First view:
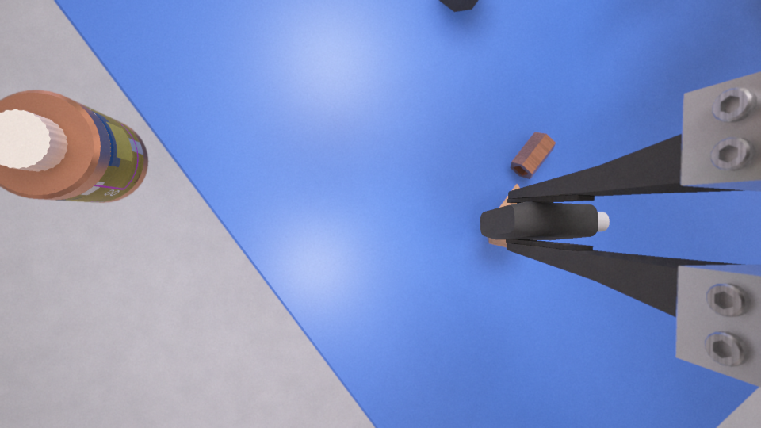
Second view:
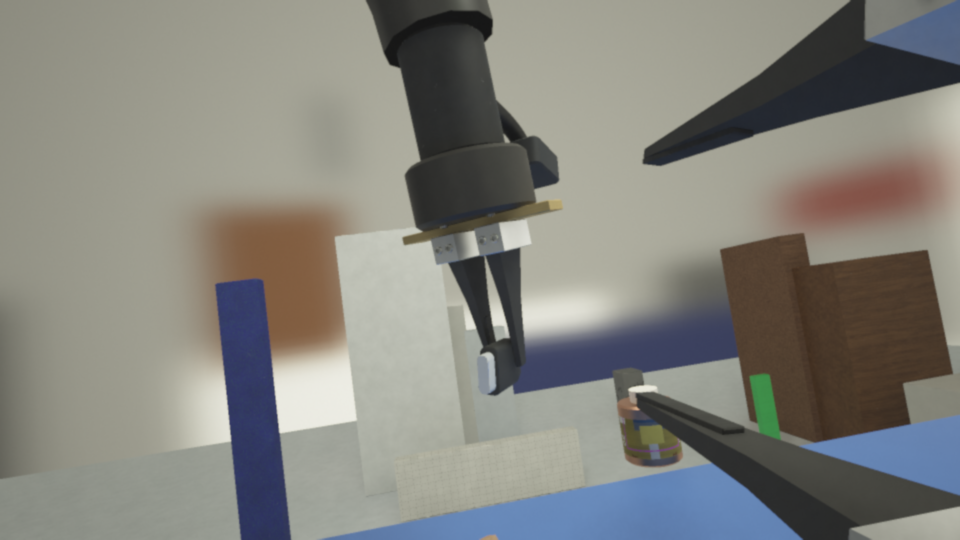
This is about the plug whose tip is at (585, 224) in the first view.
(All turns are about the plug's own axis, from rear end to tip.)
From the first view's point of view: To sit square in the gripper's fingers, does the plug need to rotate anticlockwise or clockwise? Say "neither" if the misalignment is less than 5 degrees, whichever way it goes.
clockwise
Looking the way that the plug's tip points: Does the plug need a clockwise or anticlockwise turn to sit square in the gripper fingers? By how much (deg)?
clockwise, 7.5 degrees
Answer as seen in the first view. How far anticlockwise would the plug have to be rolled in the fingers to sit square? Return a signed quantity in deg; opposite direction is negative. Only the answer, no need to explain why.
-7.5
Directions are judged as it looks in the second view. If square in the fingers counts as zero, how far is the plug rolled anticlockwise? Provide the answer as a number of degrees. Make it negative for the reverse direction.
-7.5
